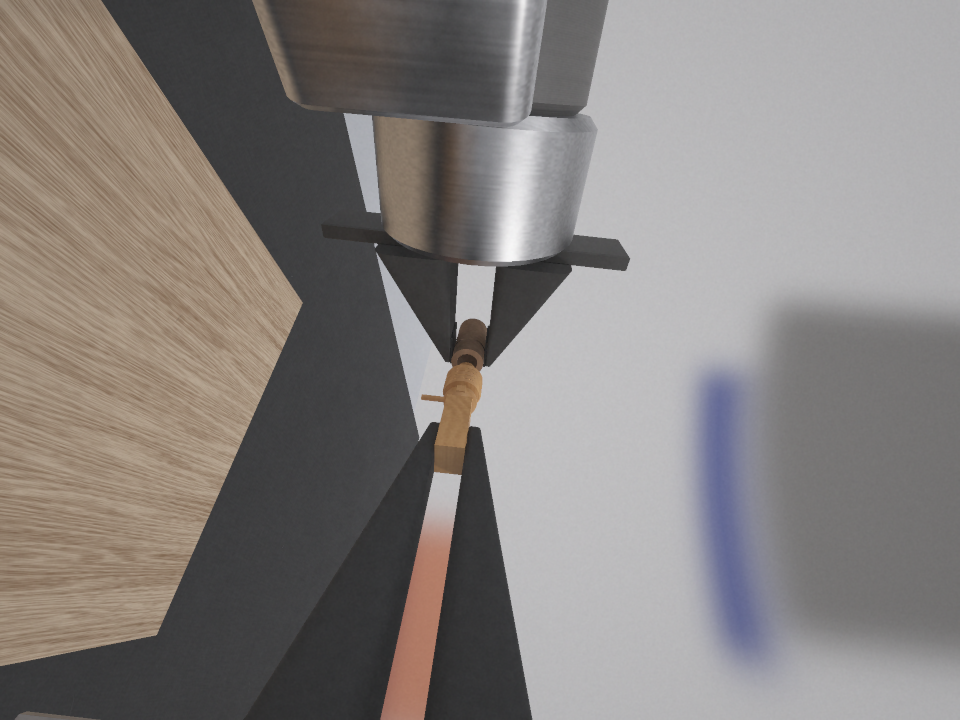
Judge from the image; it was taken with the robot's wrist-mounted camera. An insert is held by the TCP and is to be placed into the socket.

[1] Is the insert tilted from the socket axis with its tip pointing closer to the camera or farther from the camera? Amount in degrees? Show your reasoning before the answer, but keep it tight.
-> If it were straight, the insert would be seen about 35° from end-on
It's seen about 35° from end-on
Its rear end leans 35 - 35 = 0°
Answer: 0 degrees
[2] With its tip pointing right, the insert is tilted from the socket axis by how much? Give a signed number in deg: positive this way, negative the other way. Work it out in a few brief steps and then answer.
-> Tip at (466, 369)
50 mm back along its center line: (452, 442)
If it were straight, that would be at (452, 442)
The difference has a component of 0.0 px right
At about 2.62 px/mm, that's 0.0 / 2.62 = 0.0 mm
Its rear end leans asin(0.0 / 50) = 0° that way
Answer: 0
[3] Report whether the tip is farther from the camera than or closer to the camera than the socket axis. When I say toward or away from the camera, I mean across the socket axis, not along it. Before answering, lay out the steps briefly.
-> Tip at (466, 369), socket at (467, 362)
Gap along the axis ≈ 3.0 mm
Pushed straight in, it lands at (467, 365)
Its miss has a component of 3.1 px farther from the camera
Scale that way ≈ 1.65 px/mm
Offset = 3.1 / 1.65 = 1.9 mm
Answer: farther
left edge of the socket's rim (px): (457, 360)
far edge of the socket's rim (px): (465, 370)
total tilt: 0 degrees
